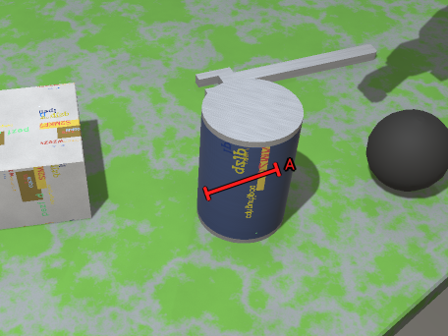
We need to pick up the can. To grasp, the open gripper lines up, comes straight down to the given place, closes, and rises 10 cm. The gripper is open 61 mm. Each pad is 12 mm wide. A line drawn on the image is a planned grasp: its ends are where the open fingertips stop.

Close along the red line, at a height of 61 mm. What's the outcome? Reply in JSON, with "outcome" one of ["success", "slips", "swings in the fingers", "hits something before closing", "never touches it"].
{"outcome": "hits something before closing"}
